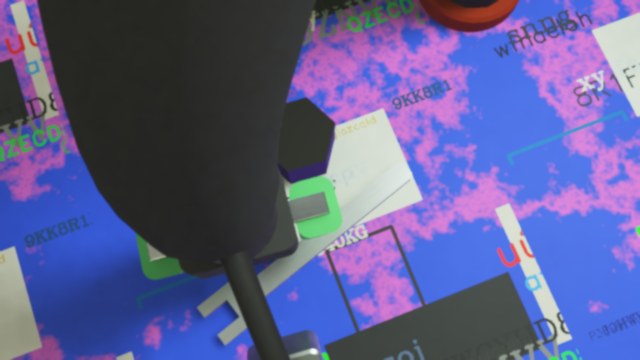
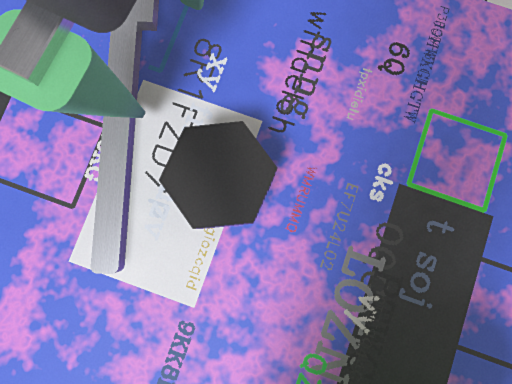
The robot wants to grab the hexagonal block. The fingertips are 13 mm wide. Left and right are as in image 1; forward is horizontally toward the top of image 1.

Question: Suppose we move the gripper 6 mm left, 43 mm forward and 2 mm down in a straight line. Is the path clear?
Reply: No
